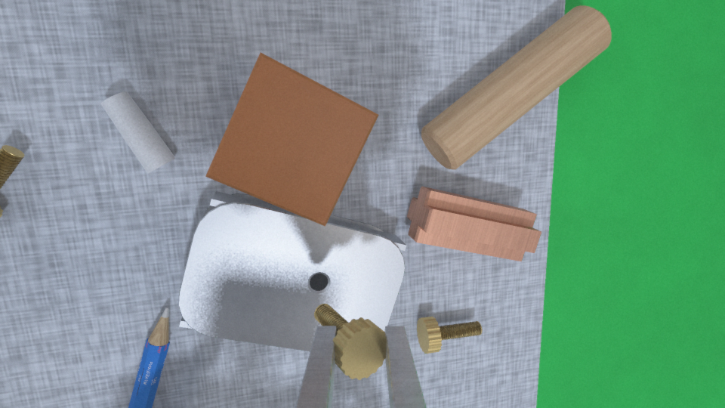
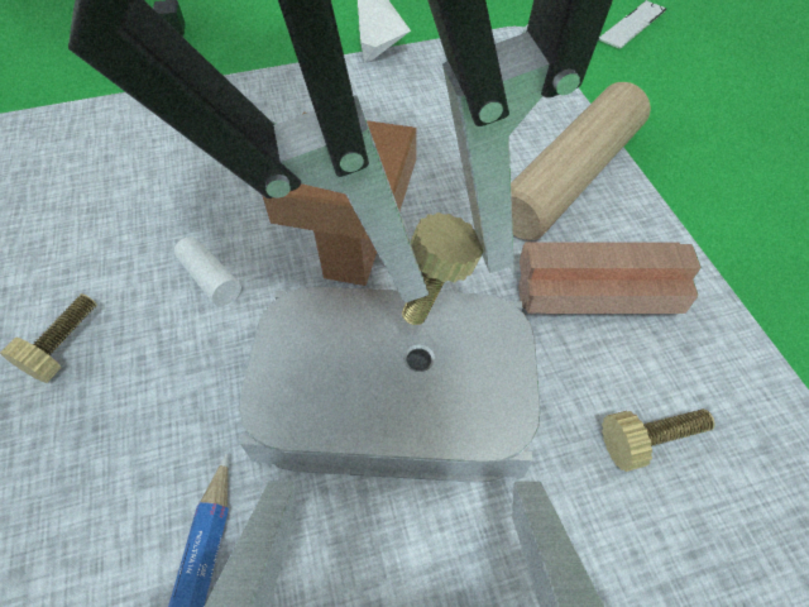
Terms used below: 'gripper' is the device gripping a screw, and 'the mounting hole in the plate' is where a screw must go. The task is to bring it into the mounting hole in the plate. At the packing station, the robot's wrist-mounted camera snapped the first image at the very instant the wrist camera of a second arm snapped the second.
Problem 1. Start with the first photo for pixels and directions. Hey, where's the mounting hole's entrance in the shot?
(319, 282)
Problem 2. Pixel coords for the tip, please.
(322, 312)
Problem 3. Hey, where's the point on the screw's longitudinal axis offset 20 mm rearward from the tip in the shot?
(345, 334)
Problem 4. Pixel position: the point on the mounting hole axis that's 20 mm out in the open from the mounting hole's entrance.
(324, 301)
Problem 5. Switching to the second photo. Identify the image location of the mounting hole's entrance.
(419, 358)
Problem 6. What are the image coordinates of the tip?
(413, 315)
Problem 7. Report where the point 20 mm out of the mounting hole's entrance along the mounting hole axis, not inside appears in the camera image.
(419, 327)
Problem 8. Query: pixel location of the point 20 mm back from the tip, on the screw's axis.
(433, 273)
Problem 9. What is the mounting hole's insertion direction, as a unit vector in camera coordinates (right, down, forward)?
[0.01, 0.57, 0.82]
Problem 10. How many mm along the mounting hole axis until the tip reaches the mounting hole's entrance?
28.3 mm
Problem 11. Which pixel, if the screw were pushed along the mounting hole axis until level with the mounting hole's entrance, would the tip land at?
(413, 360)
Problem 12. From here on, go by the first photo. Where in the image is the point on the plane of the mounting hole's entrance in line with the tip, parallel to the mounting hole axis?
(314, 283)
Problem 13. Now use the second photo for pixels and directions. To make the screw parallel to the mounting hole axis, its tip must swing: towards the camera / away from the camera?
away
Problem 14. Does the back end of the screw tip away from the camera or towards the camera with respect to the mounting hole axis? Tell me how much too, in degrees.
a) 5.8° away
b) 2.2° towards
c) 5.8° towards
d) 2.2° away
a
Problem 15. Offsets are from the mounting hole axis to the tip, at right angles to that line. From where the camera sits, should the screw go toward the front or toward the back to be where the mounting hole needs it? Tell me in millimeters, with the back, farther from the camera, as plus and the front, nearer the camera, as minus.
+0.8 mm
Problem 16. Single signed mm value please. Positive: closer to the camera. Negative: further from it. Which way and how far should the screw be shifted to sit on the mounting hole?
-0.8
